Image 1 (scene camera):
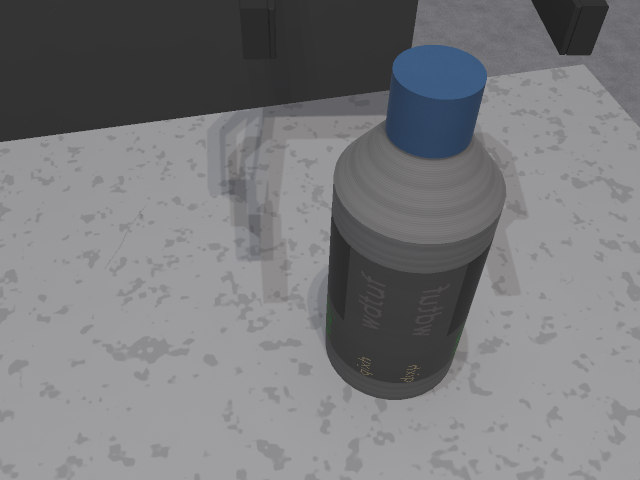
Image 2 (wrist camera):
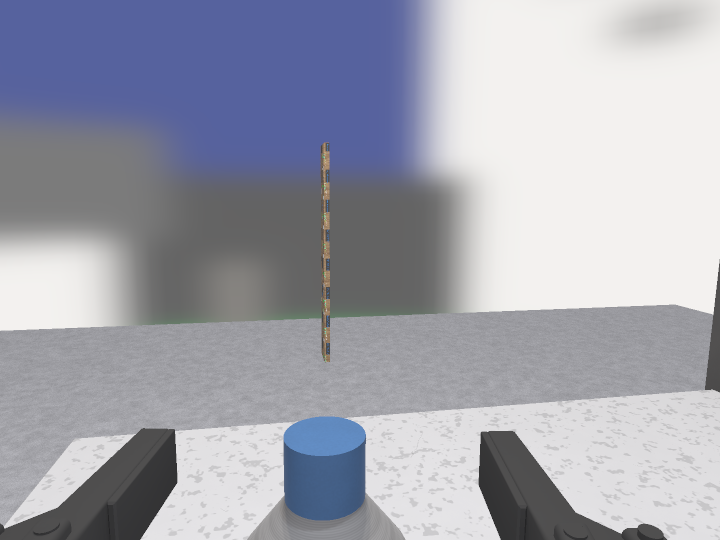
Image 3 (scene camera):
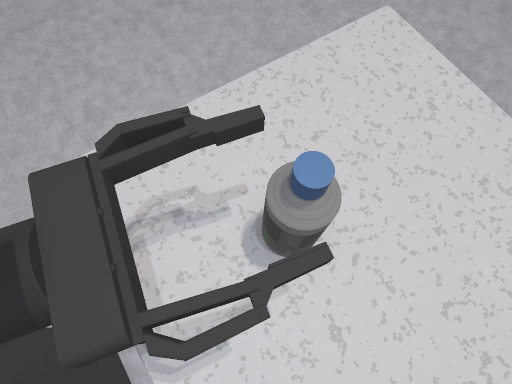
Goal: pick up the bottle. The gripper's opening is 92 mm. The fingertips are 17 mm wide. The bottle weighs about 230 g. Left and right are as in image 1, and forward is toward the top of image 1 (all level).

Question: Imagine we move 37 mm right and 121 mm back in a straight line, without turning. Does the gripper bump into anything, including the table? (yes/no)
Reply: yes
